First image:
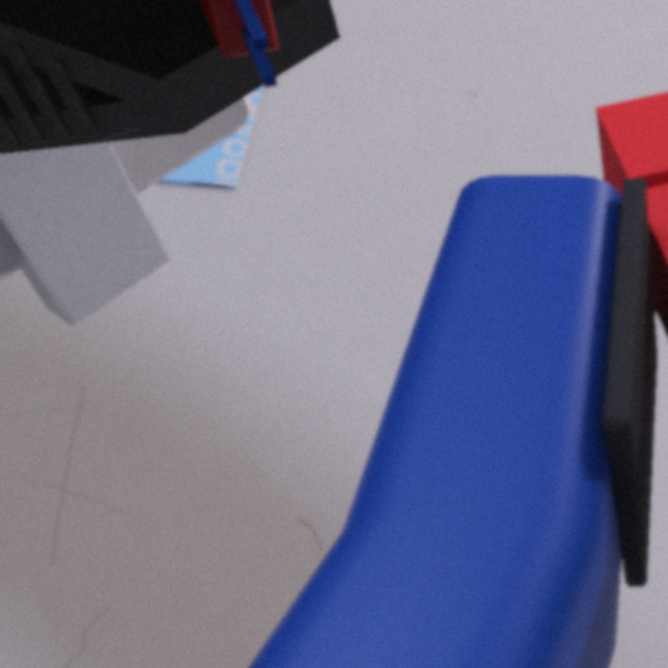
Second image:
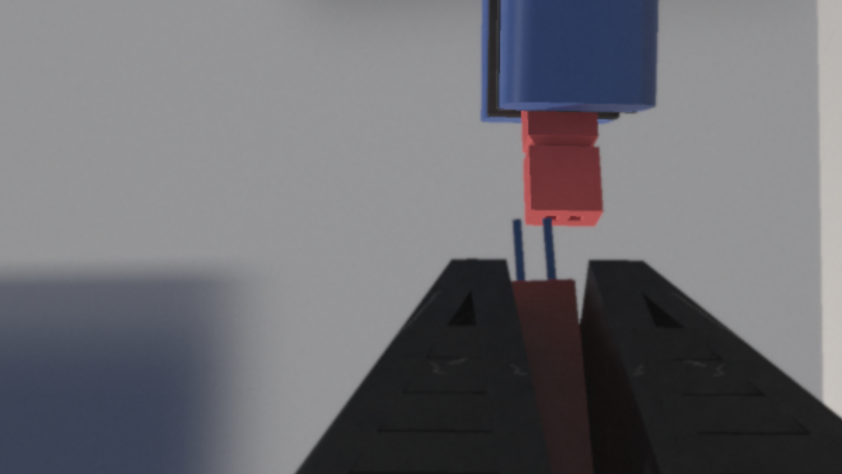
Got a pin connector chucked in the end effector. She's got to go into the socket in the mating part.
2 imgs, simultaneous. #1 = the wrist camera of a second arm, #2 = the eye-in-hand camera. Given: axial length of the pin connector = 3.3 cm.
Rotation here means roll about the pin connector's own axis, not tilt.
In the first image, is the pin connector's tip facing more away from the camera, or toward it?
toward
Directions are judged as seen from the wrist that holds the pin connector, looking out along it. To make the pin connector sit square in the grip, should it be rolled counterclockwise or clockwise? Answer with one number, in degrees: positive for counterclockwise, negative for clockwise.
-6.5
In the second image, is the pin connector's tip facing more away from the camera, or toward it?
away
